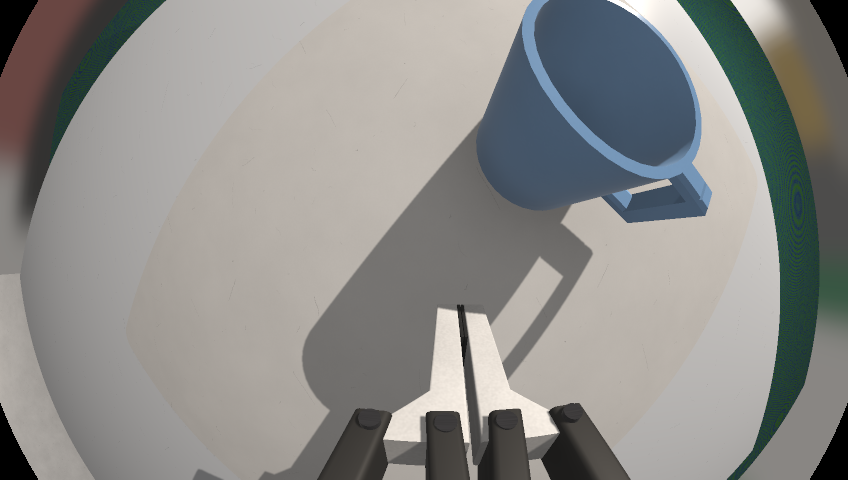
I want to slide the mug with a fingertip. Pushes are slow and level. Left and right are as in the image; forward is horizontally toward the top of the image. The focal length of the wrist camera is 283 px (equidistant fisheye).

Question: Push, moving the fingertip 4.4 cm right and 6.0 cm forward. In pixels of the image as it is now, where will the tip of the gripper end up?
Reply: (572, 154)

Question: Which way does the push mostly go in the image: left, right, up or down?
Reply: up

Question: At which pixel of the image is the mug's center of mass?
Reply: (575, 133)

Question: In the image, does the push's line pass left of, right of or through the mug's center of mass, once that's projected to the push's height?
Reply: Through it

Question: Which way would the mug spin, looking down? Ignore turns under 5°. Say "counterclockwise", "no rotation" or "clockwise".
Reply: no rotation

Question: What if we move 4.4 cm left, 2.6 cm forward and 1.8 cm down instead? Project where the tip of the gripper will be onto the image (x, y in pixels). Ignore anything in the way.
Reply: (348, 244)

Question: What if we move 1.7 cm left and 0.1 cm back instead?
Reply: (410, 322)
